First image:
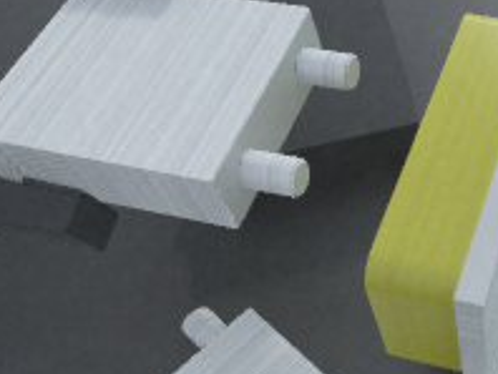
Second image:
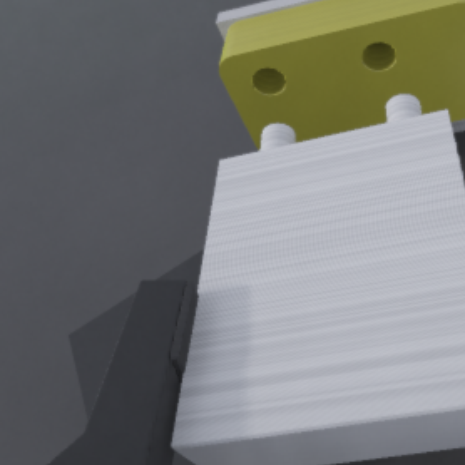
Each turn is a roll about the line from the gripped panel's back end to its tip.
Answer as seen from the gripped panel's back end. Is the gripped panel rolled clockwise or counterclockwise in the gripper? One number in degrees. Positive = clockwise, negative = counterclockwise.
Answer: -16
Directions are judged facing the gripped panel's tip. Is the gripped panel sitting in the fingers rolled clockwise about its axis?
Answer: yes
